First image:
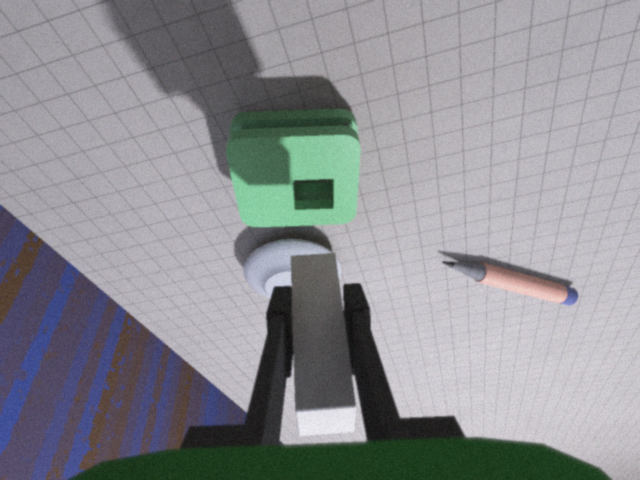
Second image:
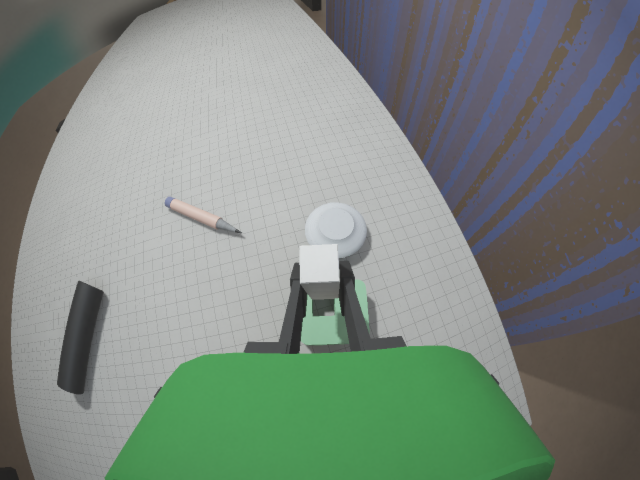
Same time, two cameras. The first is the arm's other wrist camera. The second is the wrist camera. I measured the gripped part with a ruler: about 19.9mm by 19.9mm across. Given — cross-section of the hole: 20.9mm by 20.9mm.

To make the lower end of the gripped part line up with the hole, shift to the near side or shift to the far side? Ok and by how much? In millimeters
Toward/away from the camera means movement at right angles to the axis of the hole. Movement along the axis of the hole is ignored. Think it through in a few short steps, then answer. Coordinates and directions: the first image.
Leading end at (313, 268), hole at (313, 194)
Gap along the axis ≈ 42.5 mm
Pushed straight in, it lands at (311, 203)
Its miss has a component of 8.9 px to the far side
Scale that way ≈ 1.41 px/mm
Offset = 8.9 / 1.41 = 6.3 mm
Answer: Near side, 6.3 mm

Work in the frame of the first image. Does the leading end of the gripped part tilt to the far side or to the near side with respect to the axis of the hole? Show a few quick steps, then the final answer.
Leading end at (313, 268)
50 mm back along its center line: (321, 366)
If it were straight, that would be at (316, 372)
The difference has a component of 4.9 px to the near side
At about 1.14 px/mm, that's 4.9 / 1.14 = 4.3 mm
Its rear end leans asin(4.3 / 50) = 5° that way, so its leading end points to the far side
Answer: Far side

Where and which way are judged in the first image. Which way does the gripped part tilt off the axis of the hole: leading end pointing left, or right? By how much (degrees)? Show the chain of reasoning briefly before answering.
Leading end at (313, 268)
50 mm back along its center line: (321, 366)
If it were straight, that would be at (316, 372)
The difference has a component of 5.0 px right
At about 2.64 px/mm, that's 5.0 / 2.64 = 1.9 mm
Its rear end leans asin(1.9 / 50) = 2° that way, so its leading end points left
Answer: Left, 2°

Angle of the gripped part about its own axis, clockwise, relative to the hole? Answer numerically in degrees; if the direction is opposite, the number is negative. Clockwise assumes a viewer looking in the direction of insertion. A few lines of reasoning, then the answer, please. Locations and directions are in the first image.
Across its leading end, its midline runs from (293, 269) to (334, 267)
Matched to the hole, that would run from (293, 269) to (334, 267)
So it's rolled about 0°
Answer: 0
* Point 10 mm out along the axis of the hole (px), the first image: (314, 208)
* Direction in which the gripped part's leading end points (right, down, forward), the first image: [-0.07, -0.69, 0.72]
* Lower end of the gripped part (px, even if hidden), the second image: (324, 286)
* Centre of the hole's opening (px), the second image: (323, 304)
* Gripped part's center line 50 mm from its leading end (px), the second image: (321, 272)
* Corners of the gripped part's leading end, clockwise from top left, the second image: (311, 274), (336, 273), (337, 298), (312, 299)
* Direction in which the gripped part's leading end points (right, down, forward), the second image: [0.04, 0.35, 0.93]
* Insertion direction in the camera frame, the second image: [0.01, 0.43, 0.90]
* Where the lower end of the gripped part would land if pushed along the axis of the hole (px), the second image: (324, 297)

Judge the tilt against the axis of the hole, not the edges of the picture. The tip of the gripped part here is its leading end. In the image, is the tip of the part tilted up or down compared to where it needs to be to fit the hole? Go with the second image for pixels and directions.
up

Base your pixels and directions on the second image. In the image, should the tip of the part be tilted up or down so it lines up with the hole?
down
